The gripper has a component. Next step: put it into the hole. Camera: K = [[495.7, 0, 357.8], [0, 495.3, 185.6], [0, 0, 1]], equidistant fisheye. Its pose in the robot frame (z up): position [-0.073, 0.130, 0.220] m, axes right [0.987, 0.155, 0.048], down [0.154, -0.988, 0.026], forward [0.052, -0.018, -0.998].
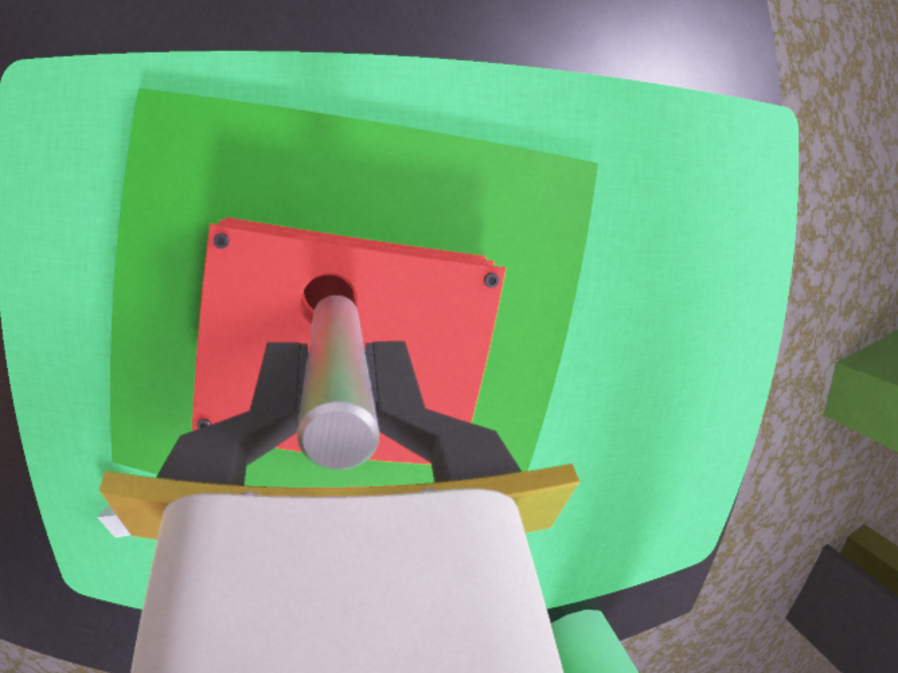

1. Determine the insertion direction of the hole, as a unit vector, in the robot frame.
[0.00, 0.00, -1.00]
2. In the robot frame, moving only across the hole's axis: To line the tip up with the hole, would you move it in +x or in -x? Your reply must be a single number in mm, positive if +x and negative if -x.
-3.5
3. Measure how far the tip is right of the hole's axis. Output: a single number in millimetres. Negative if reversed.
+3.0
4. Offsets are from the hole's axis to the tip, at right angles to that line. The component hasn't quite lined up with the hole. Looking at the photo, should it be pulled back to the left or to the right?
It should be pulled back to the left.
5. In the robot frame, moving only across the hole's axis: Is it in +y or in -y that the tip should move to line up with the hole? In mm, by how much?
+y, 3.6 mm
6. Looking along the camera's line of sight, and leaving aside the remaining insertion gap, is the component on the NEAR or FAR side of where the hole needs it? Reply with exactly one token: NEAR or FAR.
FAR
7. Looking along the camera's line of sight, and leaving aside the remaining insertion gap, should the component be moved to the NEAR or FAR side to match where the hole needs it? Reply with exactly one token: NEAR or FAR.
NEAR
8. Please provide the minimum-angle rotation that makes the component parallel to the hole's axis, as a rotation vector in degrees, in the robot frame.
[0, 0, 0]
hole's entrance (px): (328, 301)
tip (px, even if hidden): (335, 315)
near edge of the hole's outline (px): (328, 275)
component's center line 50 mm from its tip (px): (336, 367)
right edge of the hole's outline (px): (354, 301)
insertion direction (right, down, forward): [-0.05, -0.03, 1.00]
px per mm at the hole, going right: 2.7
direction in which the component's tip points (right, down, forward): [-0.05, -0.03, 1.00]
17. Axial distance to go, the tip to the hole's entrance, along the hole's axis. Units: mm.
Unclear when looking along the axis: about 0 to 14 mm. A side view would settle it.
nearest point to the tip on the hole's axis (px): (327, 305)
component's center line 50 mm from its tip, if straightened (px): (336, 367)
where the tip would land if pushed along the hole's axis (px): (335, 311)
